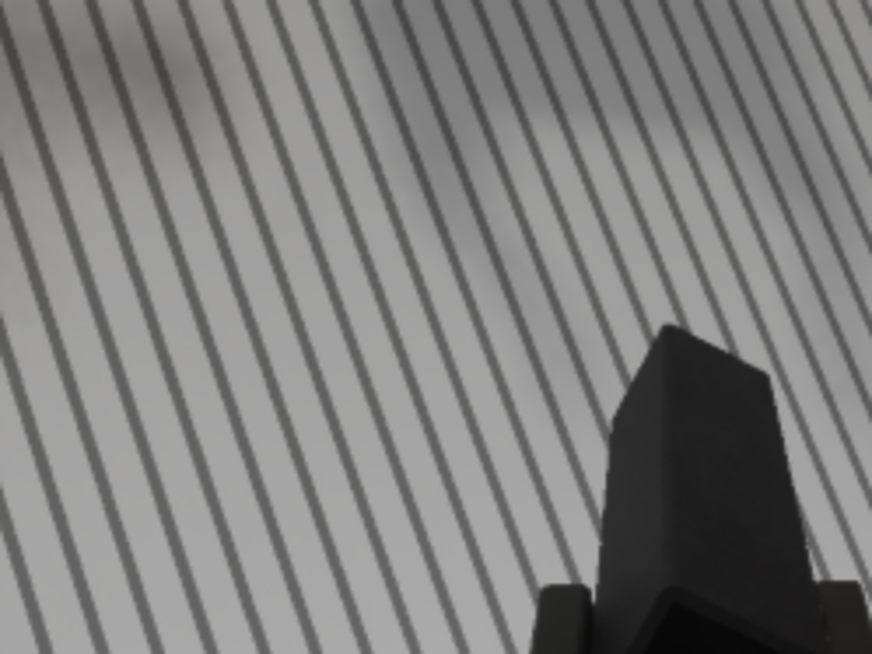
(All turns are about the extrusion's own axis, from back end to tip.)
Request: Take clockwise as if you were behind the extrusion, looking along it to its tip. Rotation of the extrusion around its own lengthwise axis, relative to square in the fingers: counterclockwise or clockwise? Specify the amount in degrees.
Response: Clockwise, 29°
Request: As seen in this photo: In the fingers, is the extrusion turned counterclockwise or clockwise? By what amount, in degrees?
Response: Clockwise, 29°
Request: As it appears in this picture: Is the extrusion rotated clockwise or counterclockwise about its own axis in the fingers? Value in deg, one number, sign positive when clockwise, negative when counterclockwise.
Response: +29
